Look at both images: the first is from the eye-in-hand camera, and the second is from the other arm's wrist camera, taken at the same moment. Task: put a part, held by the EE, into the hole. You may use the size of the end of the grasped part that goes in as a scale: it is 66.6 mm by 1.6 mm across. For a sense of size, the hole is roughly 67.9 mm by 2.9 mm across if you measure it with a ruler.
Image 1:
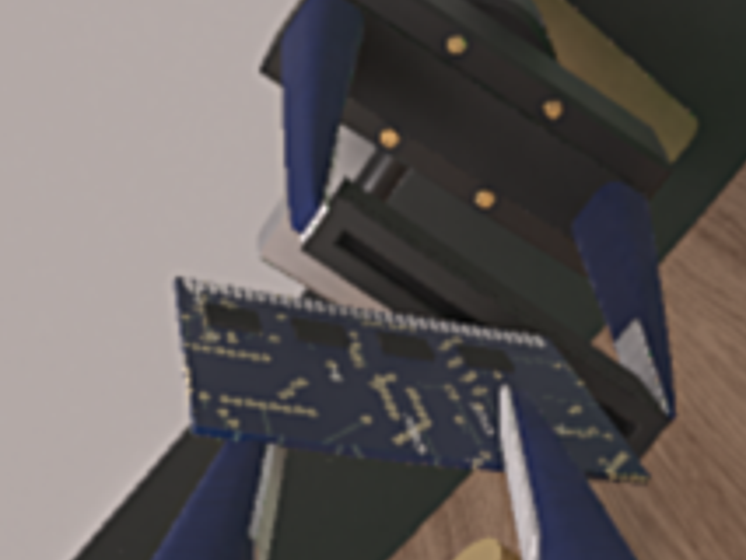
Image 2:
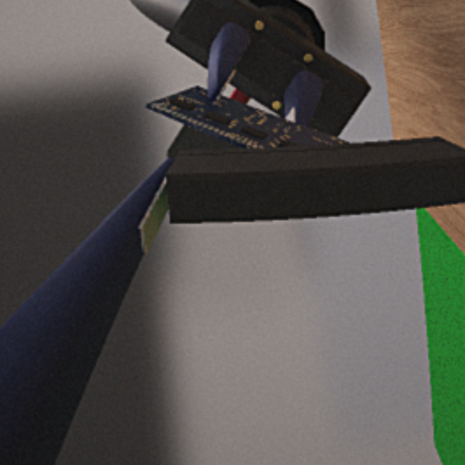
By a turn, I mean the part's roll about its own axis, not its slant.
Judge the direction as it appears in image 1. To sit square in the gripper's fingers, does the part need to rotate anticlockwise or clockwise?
anticlockwise
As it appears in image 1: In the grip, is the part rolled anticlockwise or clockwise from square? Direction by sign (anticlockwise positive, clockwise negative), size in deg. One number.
-17
